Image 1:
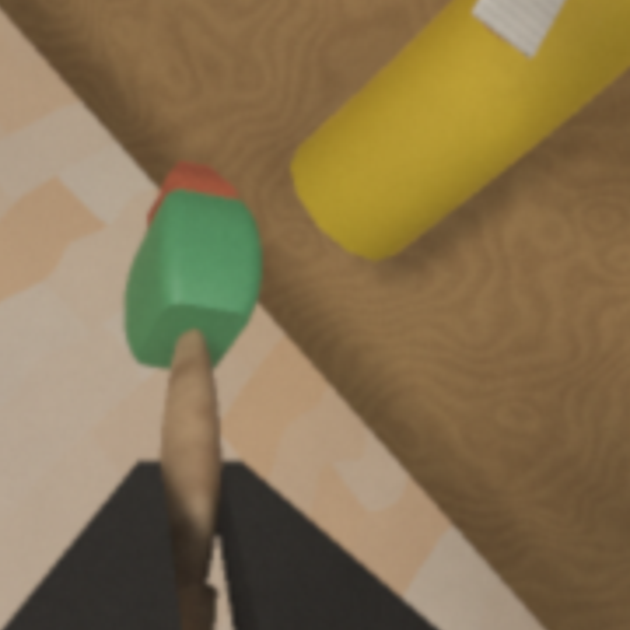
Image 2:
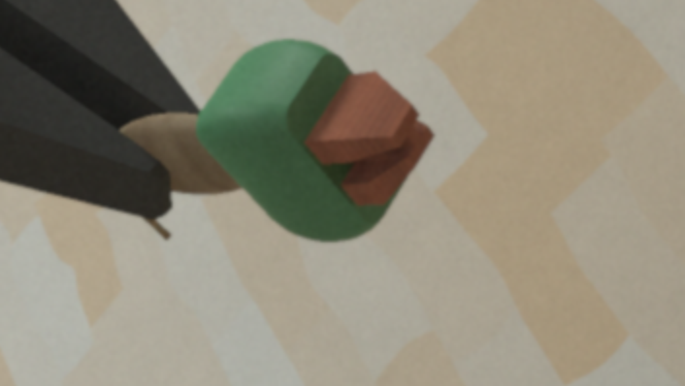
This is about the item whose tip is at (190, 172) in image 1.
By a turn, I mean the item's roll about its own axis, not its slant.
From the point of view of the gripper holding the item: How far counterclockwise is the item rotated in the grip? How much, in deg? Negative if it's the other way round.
-14

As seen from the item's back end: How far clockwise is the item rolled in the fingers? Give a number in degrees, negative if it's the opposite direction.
14

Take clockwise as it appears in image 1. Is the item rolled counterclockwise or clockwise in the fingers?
Clockwise

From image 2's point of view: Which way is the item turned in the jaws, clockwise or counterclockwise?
Counterclockwise
